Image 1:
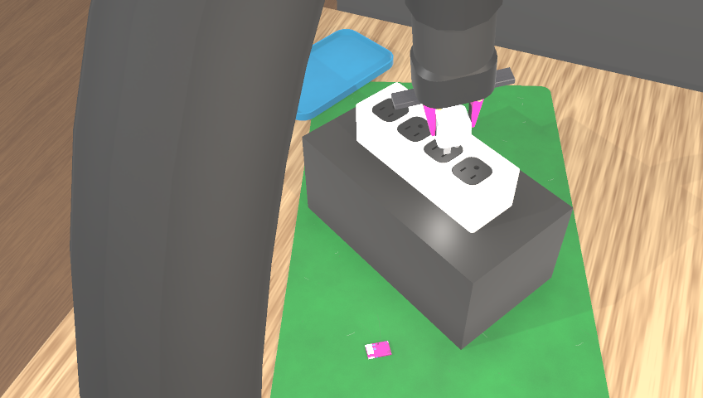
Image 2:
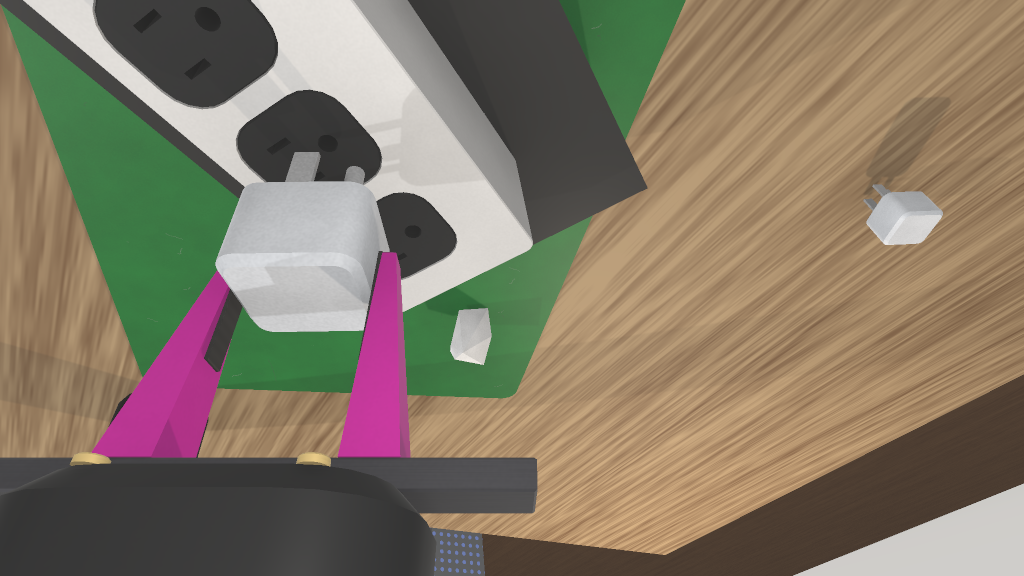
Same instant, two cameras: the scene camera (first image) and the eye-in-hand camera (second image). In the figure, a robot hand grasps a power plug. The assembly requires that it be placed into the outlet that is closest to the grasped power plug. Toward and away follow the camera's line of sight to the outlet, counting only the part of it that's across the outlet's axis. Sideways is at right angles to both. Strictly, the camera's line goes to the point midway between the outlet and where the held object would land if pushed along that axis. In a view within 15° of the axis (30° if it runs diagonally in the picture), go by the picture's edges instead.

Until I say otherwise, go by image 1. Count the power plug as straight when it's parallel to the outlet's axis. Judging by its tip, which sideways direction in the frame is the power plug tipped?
Right
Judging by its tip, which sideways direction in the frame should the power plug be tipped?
Left
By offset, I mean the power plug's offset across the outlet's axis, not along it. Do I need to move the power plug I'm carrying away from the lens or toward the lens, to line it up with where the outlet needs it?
I need to move it away from the lens.
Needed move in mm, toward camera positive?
-1.1 mm
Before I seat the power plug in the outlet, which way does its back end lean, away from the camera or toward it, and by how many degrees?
Toward the camera, by 9 degrees.
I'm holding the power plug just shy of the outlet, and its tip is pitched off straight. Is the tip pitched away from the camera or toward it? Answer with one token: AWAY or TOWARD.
AWAY
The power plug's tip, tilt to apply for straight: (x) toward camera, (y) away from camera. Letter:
x
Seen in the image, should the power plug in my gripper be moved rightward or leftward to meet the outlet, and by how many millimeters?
Leftward, 6.5 mm
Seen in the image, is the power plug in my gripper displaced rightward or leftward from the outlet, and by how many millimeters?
Rightward, 6.5 mm
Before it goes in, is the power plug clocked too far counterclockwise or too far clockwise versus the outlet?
clockwise
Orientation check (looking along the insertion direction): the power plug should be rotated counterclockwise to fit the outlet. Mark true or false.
True
